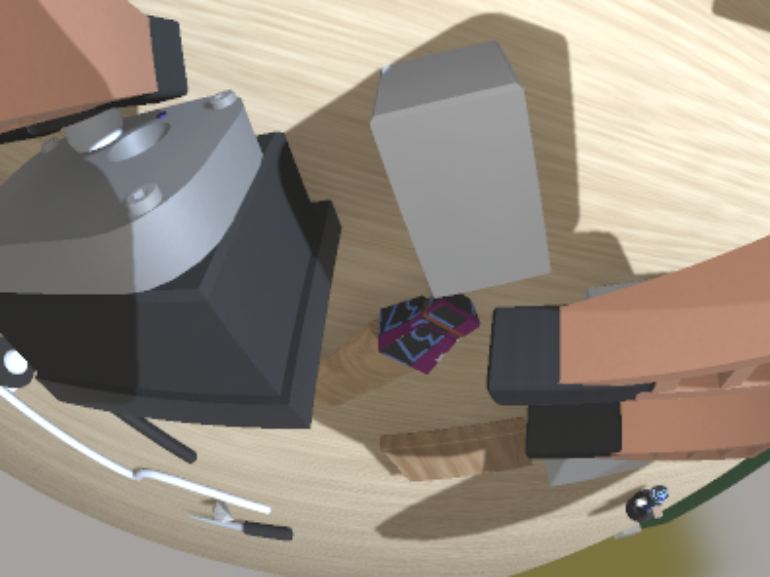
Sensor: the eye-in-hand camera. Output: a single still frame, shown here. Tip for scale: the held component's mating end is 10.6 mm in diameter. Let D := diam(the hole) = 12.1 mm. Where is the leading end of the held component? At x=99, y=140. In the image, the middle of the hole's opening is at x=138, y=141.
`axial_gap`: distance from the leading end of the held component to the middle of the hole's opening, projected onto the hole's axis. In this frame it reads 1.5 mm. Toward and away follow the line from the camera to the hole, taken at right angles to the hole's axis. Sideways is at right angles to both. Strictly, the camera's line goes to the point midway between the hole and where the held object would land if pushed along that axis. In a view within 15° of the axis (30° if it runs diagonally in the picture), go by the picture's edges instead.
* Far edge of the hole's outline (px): x=132, y=132
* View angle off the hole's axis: 73 degrees
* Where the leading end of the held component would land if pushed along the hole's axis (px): x=102, y=148
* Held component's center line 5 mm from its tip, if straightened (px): x=86, y=114
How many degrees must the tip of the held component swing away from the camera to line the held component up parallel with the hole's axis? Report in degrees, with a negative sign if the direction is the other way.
+1
